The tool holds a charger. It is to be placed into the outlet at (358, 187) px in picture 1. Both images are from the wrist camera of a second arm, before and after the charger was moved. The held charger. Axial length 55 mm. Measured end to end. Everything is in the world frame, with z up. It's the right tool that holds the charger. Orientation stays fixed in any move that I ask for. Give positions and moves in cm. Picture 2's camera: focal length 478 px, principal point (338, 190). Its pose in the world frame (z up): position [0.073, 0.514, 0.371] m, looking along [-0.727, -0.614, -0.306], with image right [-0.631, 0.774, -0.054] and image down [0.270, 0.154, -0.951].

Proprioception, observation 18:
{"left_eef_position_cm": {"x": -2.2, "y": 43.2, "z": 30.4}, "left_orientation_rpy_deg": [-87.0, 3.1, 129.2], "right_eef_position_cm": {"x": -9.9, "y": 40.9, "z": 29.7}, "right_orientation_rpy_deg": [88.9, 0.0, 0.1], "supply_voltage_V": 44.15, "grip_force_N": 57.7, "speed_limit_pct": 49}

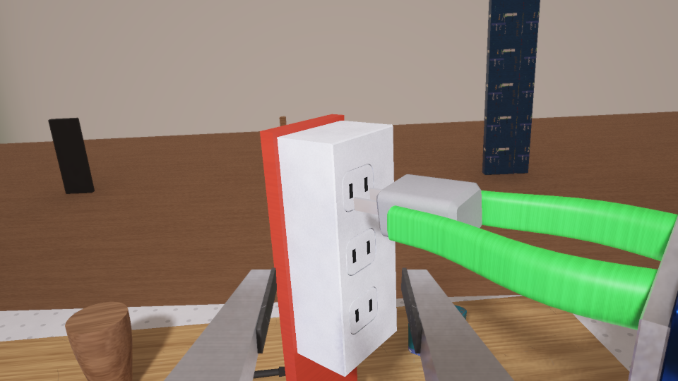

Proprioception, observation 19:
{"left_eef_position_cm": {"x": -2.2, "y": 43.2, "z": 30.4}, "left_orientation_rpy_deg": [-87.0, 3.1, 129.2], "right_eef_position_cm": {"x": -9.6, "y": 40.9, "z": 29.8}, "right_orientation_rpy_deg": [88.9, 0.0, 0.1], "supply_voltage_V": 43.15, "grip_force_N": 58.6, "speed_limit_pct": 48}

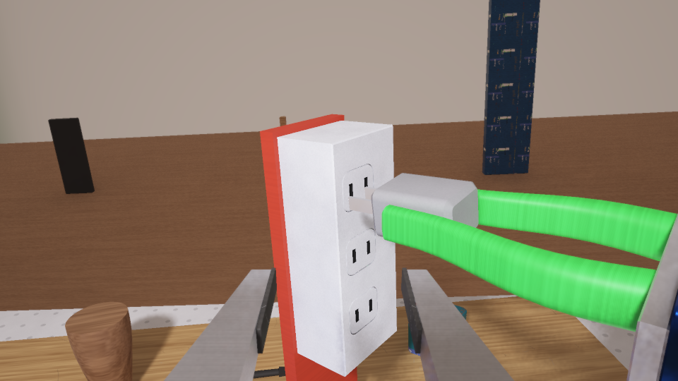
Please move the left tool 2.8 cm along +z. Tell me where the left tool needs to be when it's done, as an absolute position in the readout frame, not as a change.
{"x": -2.2, "y": 43.2, "z": 33.2}
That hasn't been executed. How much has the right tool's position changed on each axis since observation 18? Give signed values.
{"x": 0.3, "y": 0.0, "z": 0.1}
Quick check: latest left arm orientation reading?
[-87.0, 3.1, 129.2]
